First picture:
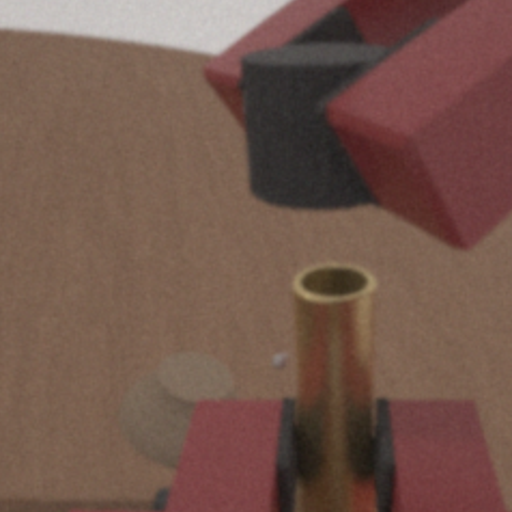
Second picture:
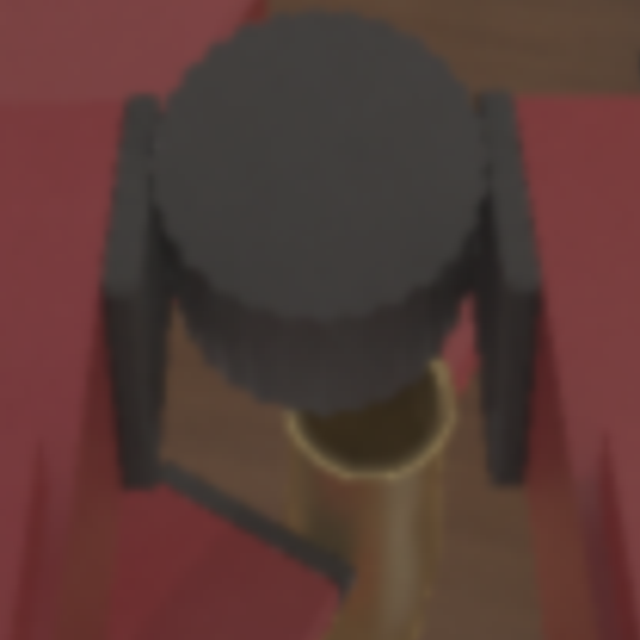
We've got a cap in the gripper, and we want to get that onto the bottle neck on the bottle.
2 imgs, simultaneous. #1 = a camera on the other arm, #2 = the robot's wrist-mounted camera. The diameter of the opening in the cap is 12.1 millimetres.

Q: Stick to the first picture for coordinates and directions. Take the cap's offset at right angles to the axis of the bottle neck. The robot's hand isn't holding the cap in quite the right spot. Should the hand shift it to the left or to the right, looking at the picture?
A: It should shift it to the right.

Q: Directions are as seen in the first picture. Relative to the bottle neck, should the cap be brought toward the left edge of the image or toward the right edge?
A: It should be brought toward the right edge.

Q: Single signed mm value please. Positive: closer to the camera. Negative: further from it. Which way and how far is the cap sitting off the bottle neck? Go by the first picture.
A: 4.4
